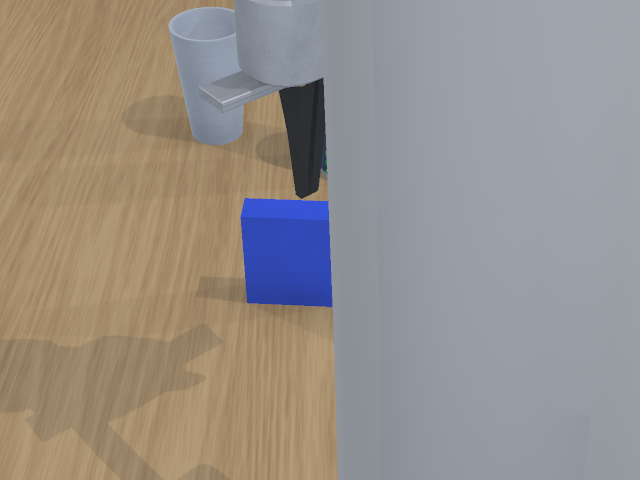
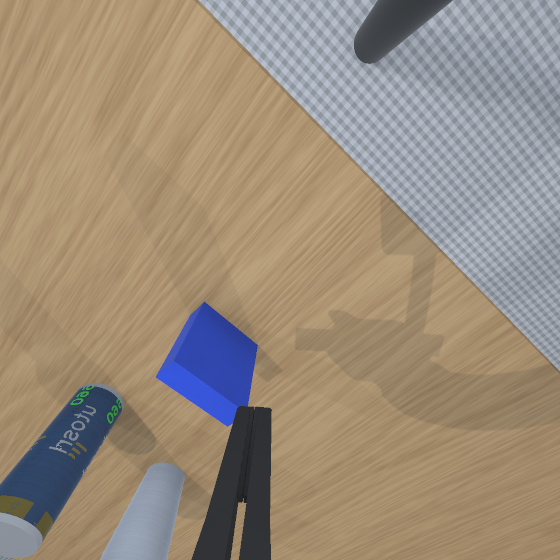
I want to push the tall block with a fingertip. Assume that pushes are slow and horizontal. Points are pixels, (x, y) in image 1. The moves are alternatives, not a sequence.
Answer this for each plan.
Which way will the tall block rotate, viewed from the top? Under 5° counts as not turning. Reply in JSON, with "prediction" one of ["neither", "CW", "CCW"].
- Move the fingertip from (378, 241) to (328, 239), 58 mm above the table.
{"prediction": "neither"}
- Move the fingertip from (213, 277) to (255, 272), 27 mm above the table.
{"prediction": "neither"}
